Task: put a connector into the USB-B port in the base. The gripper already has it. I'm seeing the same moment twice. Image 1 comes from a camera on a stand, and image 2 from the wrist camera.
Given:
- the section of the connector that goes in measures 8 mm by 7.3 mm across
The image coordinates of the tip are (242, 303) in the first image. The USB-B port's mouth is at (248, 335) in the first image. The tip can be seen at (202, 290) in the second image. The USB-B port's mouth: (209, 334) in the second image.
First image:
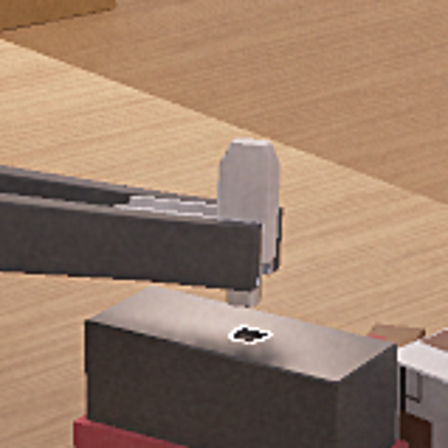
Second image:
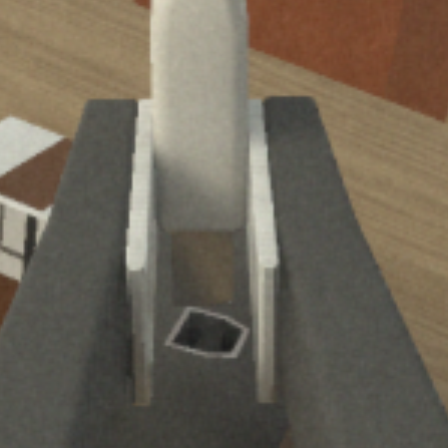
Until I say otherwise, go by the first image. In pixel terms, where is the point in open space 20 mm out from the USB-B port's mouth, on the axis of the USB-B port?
(248, 263)
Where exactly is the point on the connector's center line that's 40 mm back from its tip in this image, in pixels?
(250, 151)
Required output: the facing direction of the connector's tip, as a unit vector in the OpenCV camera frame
[-0.08, 0.97, 0.22]
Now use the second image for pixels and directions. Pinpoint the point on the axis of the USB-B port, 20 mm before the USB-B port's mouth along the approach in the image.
(230, 198)
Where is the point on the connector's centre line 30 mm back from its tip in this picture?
(199, 66)
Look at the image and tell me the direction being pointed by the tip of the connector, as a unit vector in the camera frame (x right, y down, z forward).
[0.00, 0.90, 0.44]
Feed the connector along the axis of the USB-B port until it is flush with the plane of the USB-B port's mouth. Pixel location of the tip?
(194, 343)
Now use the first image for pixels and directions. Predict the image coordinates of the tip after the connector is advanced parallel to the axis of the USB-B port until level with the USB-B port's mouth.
(242, 331)
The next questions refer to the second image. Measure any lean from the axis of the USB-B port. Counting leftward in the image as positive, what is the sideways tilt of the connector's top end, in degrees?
7.9°
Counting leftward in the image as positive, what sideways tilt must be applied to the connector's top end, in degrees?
-7.9°
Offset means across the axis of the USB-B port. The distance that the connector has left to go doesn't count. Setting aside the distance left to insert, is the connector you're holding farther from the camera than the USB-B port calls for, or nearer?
Nearer
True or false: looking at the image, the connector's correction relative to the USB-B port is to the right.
True
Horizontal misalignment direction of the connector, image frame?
left
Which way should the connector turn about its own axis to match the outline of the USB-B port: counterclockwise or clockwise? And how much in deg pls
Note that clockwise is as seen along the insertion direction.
Clockwise, 17.6°
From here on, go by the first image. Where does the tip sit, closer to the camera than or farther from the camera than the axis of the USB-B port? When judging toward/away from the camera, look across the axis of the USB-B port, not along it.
Farther
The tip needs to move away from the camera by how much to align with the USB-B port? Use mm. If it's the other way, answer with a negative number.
-2.4
